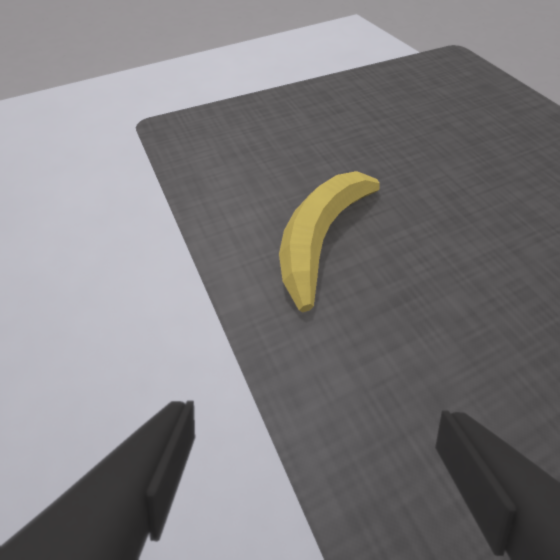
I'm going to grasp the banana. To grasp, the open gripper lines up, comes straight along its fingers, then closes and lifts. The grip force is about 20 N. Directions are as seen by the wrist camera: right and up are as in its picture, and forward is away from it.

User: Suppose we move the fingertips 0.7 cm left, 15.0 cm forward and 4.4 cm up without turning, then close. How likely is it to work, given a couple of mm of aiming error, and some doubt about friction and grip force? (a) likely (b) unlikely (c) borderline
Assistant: a

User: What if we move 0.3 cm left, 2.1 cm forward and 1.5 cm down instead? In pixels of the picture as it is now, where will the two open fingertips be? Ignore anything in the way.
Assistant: [200, 440] and [397, 448]

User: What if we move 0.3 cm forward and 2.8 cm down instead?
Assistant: [197, 521] and [432, 531]
